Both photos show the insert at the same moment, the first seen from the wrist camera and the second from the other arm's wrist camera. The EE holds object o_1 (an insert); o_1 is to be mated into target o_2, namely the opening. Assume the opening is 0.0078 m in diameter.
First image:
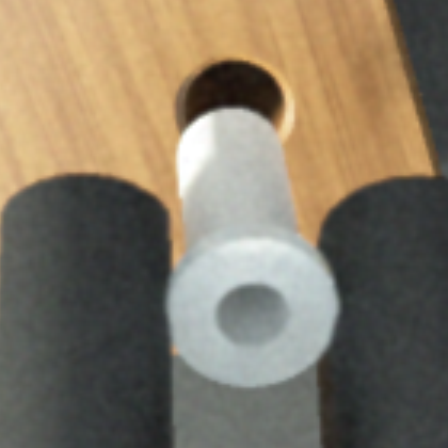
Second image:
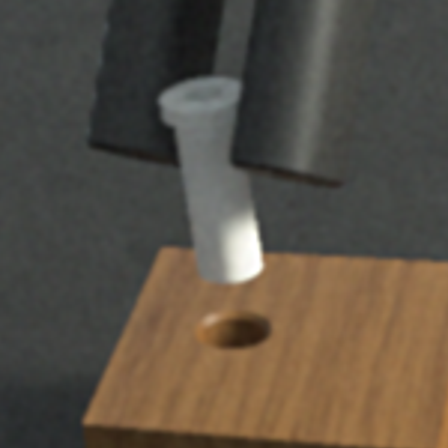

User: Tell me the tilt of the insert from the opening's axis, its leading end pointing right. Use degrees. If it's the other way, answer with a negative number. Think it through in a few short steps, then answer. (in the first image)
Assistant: Leading end at (230,157)
20 mm back along its center line: (249,296)
If it were straight, that would be at (219,297)
The difference has a component of 30.2 px right
At about 16.77 px/mm, that's 30.2 / 16.77 = 1.8 mm
Its tail end leans asin(1.8 / 20) = 5° that way, so its leading end points left
=> -5
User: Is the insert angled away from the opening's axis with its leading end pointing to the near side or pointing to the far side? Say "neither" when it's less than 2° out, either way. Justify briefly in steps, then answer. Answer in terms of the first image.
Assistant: Leading end at (230,157)
20 mm back along its center line: (249,296)
If it were straight, that would be at (219,297)
The difference has a component of 2.0 px to the near side
At about 14.55 px/mm, that's 2.0 / 14.55 = 0.1 mm
Its tail end leans asin(0.1 / 20) = 0° that way
=> neither
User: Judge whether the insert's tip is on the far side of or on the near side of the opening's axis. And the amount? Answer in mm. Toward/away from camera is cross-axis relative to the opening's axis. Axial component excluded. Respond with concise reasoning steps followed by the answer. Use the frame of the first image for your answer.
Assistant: The first image: leading end at (230,157), opening at (234,111)
The second image: leading end at (229,268), opening at (233,329)
Let g be the gap along the axis, d the offset away from the first image's camera, and s the offset to the right in the first image
s ≈ 0.0 mm
In the first image it looks 3.2 mm out along the axis: 0.39 g + 0.92 d = 3.2
In the second image it looks 7.2 mm out along the axis: 0.86 g + 0.42 d + 0.29 s = 7.2
Solving: g = 8.4 mm, d = -0.1 mm
=> near side, 0.1 mm
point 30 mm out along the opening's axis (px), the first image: (217,311)
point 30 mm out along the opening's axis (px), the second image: (219,101)
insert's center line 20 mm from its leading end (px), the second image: (206,112)
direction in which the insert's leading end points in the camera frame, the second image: [0.18, 0.92, 0.34]
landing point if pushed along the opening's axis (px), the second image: (233,330)
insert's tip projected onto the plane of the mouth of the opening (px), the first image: (234,111)
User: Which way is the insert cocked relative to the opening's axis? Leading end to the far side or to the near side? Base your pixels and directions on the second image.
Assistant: near side
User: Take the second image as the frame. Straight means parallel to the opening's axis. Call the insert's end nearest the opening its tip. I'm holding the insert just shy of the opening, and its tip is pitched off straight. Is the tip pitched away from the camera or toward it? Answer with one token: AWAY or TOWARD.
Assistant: TOWARD
